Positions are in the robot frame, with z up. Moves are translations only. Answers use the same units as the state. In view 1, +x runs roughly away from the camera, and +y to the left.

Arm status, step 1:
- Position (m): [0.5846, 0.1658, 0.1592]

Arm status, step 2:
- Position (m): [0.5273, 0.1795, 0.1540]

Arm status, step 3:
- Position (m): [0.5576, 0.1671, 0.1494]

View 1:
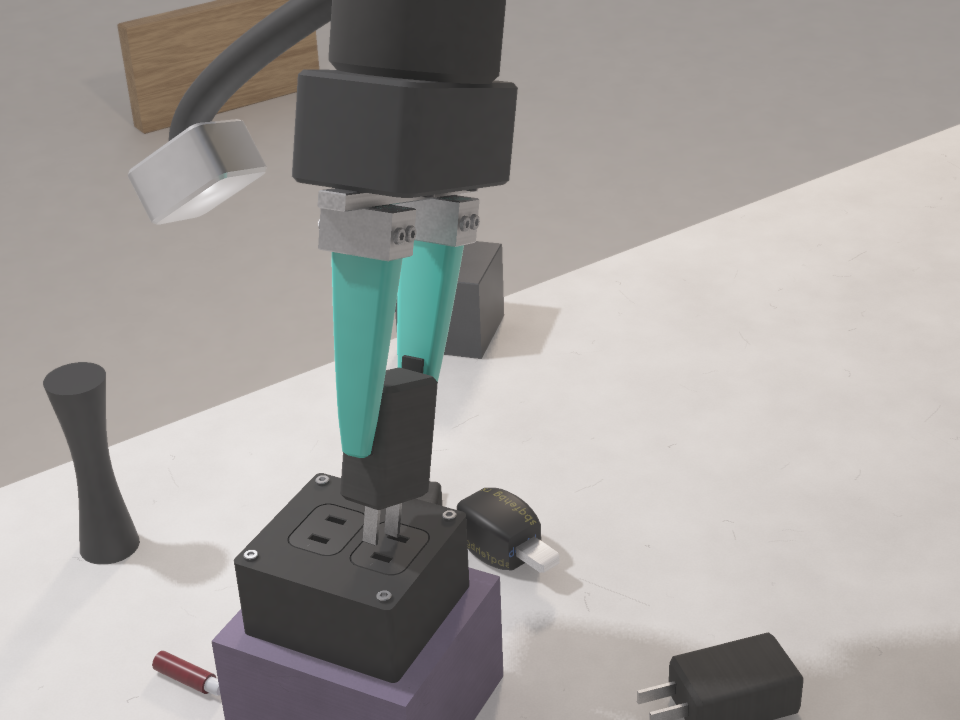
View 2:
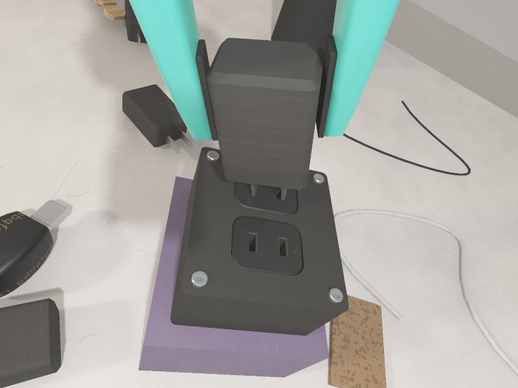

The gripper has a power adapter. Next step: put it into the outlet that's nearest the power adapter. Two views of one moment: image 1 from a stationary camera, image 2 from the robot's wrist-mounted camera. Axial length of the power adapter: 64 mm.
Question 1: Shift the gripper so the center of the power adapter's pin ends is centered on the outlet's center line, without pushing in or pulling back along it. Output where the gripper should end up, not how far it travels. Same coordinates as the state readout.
[0.5562, 0.1637, 0.1494]
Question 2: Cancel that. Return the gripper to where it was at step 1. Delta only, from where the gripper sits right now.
[0.0270, -0.0013, 0.0098]
